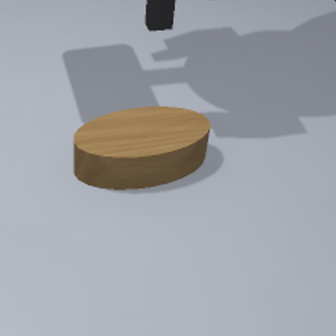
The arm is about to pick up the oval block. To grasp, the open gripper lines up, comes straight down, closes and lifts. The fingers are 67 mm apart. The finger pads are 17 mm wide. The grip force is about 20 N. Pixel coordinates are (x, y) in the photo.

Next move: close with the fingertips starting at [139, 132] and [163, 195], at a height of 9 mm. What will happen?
A finger hits the oval block on the way in.
